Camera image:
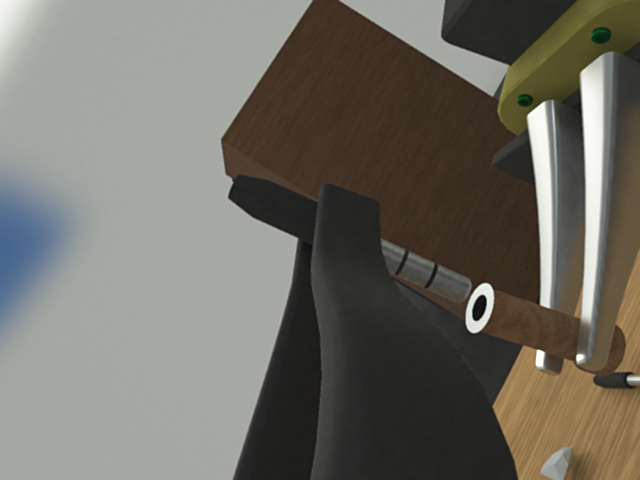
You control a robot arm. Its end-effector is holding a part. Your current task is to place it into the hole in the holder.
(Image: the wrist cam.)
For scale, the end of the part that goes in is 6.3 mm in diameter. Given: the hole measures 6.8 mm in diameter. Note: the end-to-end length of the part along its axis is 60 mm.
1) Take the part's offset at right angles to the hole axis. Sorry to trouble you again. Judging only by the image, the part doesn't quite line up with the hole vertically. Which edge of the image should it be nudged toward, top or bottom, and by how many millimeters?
Bottom, 3 mm
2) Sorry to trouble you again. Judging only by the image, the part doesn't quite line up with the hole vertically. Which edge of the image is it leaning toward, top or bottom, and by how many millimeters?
Top, 3 mm
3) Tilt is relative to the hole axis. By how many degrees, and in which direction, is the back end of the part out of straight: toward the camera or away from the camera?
10°, away from the camera
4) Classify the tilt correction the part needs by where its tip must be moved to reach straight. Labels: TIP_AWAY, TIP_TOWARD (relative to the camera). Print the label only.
TIP_AWAY
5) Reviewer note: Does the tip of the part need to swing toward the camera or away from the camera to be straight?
The tip needs to swing 10° away from the camera.
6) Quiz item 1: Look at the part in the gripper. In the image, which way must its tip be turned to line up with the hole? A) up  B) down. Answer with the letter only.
A
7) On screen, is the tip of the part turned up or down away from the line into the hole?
down
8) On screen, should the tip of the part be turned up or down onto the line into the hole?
up
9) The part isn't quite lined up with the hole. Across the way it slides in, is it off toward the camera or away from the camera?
toward
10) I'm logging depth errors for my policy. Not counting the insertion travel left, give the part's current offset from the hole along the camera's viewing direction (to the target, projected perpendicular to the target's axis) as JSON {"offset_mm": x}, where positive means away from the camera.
{"offset_mm": -3}
